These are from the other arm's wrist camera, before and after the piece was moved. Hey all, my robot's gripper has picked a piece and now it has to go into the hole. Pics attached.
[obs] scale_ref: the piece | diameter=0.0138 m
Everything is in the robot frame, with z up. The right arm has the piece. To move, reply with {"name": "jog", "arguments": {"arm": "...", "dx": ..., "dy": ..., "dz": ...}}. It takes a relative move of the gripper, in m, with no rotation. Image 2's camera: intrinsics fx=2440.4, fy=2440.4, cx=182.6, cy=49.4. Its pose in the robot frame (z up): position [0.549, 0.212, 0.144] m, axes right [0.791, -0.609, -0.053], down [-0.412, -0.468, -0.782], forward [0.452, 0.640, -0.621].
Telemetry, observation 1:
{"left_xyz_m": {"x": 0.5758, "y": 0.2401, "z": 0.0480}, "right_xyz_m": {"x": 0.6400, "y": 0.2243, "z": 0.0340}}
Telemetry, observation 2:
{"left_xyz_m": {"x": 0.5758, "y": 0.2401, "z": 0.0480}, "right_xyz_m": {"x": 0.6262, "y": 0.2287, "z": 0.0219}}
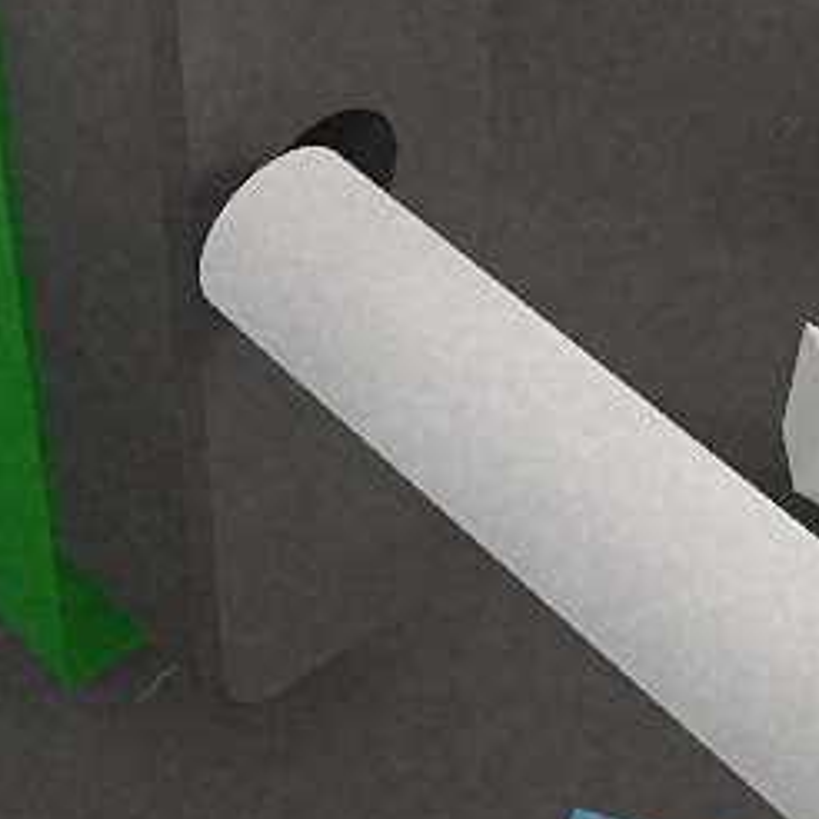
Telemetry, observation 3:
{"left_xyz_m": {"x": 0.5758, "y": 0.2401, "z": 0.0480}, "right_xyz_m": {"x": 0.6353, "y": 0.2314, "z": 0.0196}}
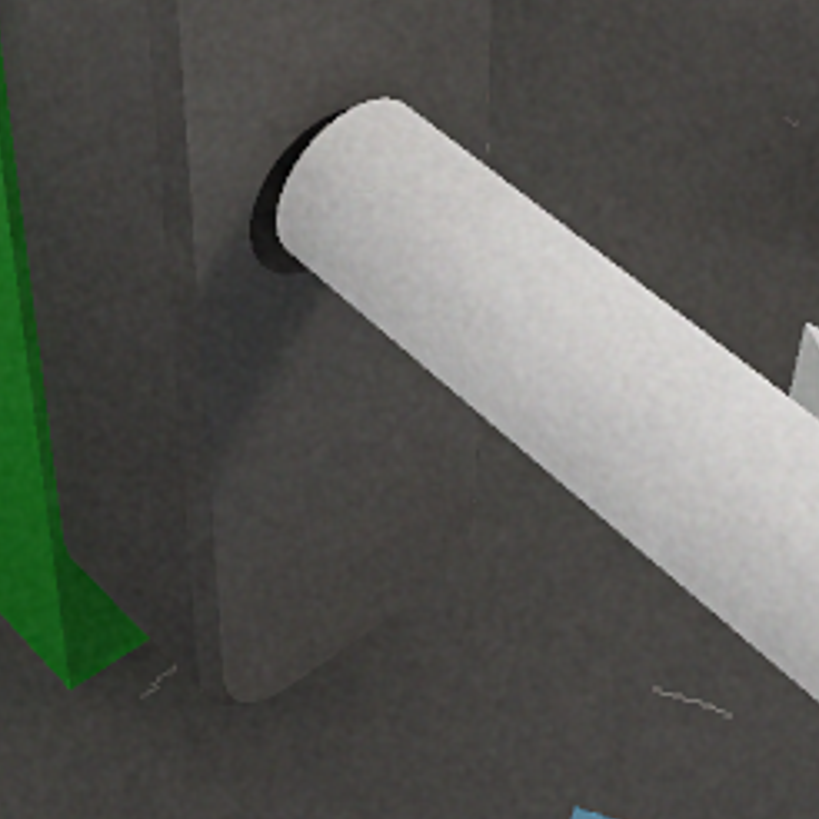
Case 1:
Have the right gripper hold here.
{"name": "jog", "arguments": {"arm": "right", "dx": 0.0000, "dy": 0.0000, "dz": 0.0000}}
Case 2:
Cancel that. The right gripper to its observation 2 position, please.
{"name": "jog", "arguments": {"arm": "right", "dx": -0.0091, "dy": -0.0027, "dz": 0.0023}}
